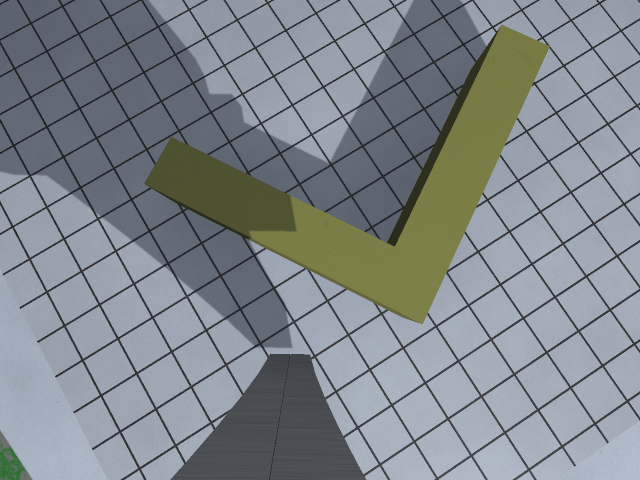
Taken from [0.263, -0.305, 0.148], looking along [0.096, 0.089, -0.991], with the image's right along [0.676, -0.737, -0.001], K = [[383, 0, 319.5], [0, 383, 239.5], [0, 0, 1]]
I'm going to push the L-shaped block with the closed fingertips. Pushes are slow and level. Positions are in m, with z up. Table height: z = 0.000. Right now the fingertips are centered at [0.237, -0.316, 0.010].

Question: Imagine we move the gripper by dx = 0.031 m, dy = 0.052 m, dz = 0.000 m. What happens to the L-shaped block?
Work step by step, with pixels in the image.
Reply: The push goes from [290, 367] to [244, 203].
In the image, it goes mostly up.
The center of mass is at [372, 197].
The push's line passes left of the center of mass.
Pushing up, left of the center of mass, turns it clockwise.
Answer: It slides, and turns clockwise by about 15° (seen from above).
